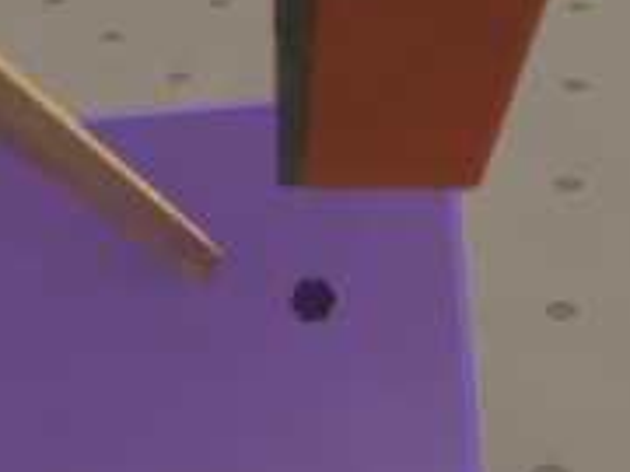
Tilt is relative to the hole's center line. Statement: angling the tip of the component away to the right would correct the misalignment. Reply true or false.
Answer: false

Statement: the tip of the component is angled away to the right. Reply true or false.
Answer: true

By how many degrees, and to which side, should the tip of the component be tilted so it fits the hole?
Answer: 15° to the left

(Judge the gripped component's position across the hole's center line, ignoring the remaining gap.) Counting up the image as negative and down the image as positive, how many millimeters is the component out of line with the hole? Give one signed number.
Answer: -3 mm

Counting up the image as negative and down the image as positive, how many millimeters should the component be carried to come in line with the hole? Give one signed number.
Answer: +3 mm

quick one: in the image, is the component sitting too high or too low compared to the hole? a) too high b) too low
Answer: a

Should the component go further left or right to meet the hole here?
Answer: right
